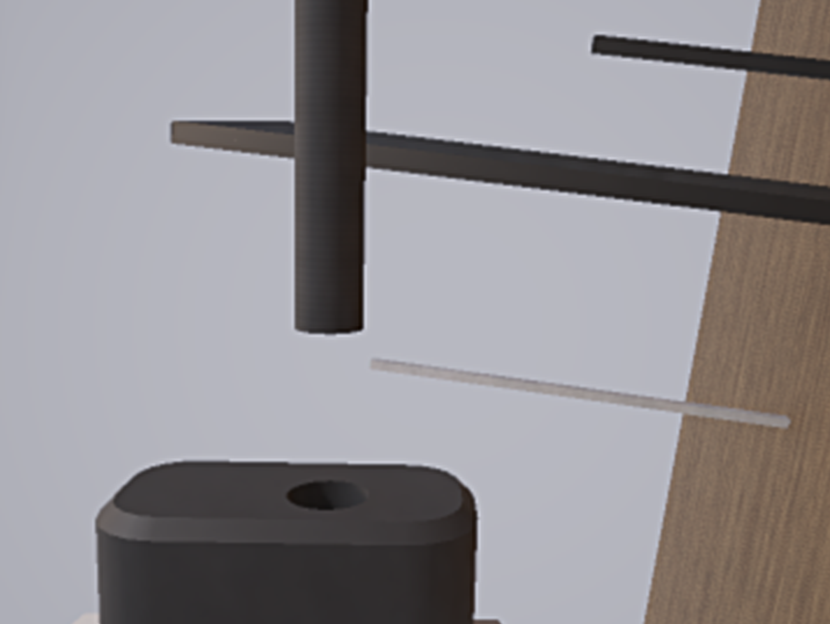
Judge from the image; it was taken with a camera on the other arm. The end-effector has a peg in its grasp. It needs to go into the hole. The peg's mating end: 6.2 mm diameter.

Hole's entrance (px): (327, 494)
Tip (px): (329, 328)
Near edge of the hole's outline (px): (327, 510)
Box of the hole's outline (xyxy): [286, 480, 369, 510]
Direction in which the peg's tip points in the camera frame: [-0.03, 0.99, 0.17]
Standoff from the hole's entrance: 15.7 mm
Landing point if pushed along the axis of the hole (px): (327, 494)
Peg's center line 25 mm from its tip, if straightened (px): (331, 40)
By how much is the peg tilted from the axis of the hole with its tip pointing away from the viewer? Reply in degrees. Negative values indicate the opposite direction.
0
